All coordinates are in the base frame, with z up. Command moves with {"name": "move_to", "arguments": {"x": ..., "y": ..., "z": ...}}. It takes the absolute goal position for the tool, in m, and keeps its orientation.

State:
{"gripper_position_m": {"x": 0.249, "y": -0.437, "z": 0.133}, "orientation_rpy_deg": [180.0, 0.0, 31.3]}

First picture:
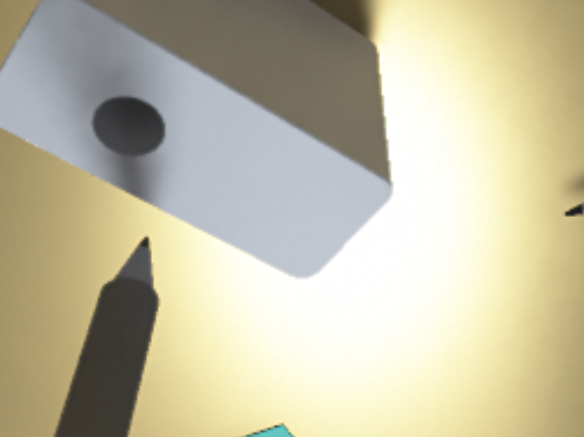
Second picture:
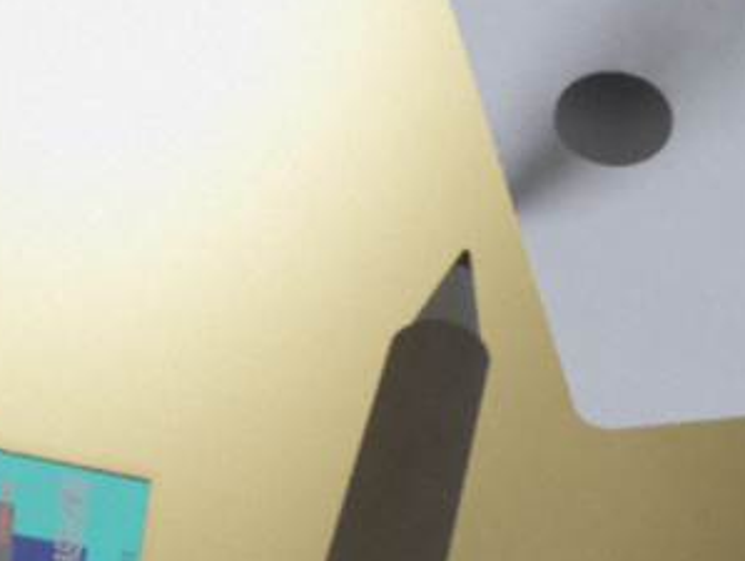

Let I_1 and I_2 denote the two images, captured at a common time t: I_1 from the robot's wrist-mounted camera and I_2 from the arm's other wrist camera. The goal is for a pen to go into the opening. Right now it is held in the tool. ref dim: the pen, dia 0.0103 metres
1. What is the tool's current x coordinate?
0.249

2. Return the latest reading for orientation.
[180.0, 0.0, 31.3]
